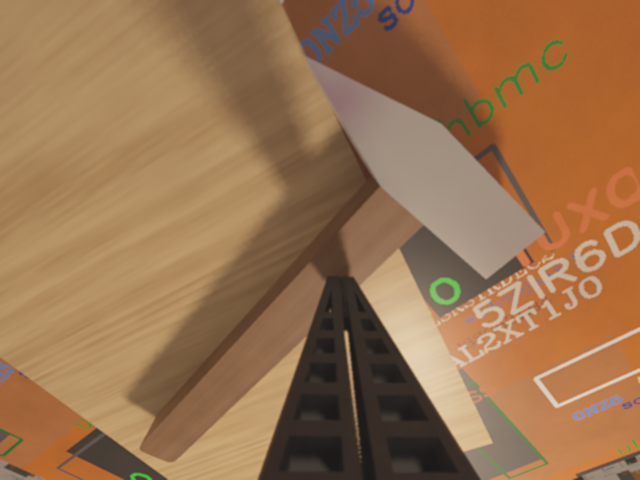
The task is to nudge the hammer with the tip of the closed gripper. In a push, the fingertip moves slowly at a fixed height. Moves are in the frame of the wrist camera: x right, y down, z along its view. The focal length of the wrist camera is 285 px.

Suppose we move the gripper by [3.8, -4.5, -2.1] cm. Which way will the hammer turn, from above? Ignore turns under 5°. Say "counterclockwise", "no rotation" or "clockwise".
no rotation
